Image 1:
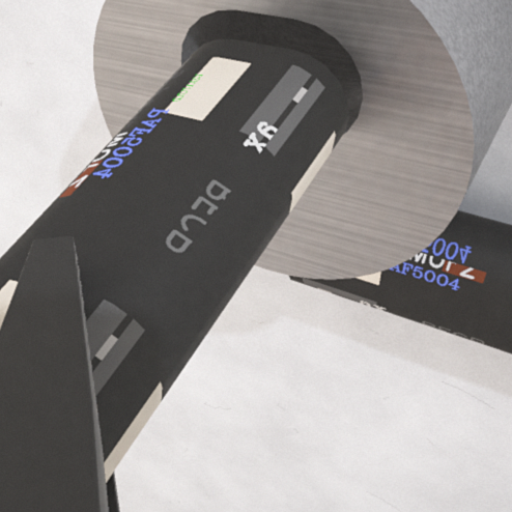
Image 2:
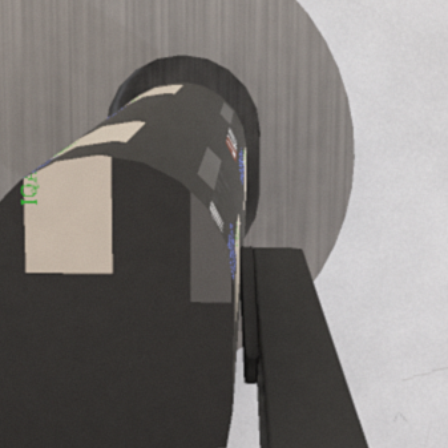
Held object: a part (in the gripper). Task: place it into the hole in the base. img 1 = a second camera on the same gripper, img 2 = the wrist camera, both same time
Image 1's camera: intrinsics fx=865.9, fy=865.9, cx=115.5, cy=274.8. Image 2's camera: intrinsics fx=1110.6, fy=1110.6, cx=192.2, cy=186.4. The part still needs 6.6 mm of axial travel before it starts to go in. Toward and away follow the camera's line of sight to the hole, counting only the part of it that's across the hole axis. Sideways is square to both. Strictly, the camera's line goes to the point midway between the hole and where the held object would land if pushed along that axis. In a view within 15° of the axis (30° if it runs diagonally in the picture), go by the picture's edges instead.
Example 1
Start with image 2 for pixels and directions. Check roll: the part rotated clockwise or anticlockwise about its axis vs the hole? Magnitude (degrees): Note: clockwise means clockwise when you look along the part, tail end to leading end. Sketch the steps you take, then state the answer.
Across its leading end, its midline runs from (114, 178) to (246, 179)
Matched to the hole, that would run from (114, 178) to (246, 179)
So it's rolled about 0°
=> 0 degrees

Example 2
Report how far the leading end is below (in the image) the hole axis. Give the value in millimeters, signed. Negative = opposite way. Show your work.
Leading end at (180, 179), hole at (182, 162)
Gap along the axis ≈ 6.6 mm
Pushed straight in, it lands at (182, 174)
Its miss has a component of 11.4 px toward the bottom of the picture
Scale that way ≈ 4.98 px/mm
Offset = 11.4 / 4.98 = 2.3 mm
=> +2.3

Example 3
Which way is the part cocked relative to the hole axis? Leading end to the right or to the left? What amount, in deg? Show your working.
Leading end at (180, 179)
50 mm back along its center line: (156, 229)
If it were straight, that would be at (159, 229)
The difference has a component of 2.5 px to the left
At about 6.71 px/mm, that's 2.5 / 6.71 = 0.4 mm
Its tail end leans asin(0.4 / 50) = 0° that way
=> 0 degrees
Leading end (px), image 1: (263, 98)
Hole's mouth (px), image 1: (267, 79)
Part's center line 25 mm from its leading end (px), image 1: (208, 166)
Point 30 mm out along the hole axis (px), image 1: (202, 157)
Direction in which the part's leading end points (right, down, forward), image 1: [0.52, -0.65, 0.56]
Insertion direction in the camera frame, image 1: [0.52, -0.64, 0.56]
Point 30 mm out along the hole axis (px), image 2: (172, 186)
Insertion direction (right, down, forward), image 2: [0.05, -0.16, 0.99]
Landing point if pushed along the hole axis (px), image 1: (276, 81)

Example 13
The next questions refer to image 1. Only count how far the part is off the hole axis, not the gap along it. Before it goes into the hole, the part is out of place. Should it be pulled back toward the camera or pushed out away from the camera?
Pushed out

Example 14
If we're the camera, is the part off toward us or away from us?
toward us
